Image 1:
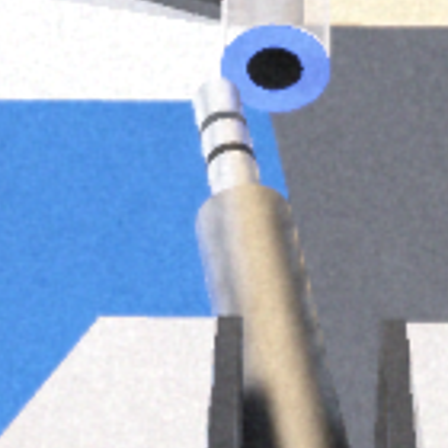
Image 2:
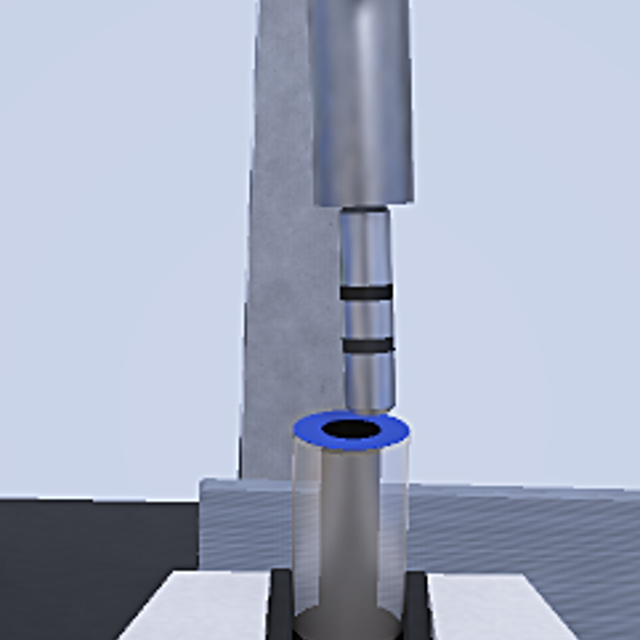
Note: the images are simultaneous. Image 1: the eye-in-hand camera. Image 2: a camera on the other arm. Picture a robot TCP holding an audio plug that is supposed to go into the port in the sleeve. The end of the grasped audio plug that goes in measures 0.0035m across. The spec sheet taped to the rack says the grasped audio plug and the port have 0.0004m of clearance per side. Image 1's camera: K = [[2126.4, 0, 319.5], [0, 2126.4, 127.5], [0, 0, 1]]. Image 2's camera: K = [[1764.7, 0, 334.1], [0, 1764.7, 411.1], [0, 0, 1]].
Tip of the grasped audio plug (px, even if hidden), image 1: (215, 92)
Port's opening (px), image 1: (274, 68)
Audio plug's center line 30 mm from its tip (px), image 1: (281, 391)
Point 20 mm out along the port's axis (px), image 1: (270, 255)
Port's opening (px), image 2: (351, 429)
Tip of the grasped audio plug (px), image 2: (370, 412)
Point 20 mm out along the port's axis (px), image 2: (357, 146)
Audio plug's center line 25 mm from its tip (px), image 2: (358, 34)
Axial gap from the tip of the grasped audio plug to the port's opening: 2.7 mm
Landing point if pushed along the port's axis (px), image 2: (369, 450)
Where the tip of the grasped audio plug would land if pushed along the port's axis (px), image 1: (216, 69)
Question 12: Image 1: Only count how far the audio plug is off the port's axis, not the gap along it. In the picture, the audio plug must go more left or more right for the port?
More right
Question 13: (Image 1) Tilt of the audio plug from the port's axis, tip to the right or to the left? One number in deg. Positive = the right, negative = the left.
-10
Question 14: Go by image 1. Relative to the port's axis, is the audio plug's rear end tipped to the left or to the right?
Right
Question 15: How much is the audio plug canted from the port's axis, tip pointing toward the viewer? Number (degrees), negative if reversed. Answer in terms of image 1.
-1
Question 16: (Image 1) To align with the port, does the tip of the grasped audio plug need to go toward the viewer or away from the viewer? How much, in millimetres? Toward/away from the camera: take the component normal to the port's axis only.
Toward, 0.3 mm
